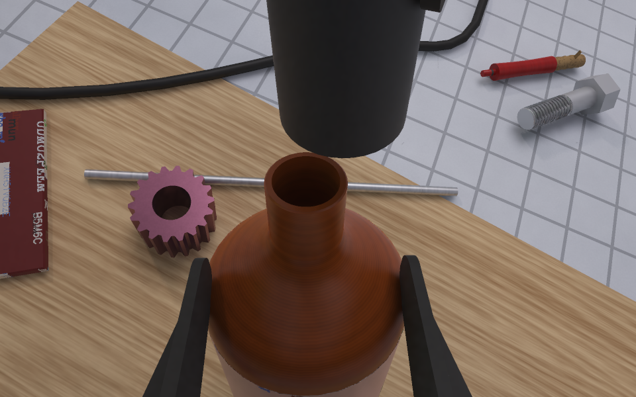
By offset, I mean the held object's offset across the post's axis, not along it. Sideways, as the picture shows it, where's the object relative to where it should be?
Too far right
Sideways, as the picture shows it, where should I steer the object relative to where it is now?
Further left
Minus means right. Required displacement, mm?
5.4 mm
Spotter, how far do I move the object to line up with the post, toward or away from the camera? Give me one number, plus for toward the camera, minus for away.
+2.5 mm
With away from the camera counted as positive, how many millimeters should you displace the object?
-2.5 mm
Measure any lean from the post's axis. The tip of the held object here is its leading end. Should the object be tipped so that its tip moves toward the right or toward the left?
Its tip should move toward the left.
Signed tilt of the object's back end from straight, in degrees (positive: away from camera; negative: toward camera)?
-4°
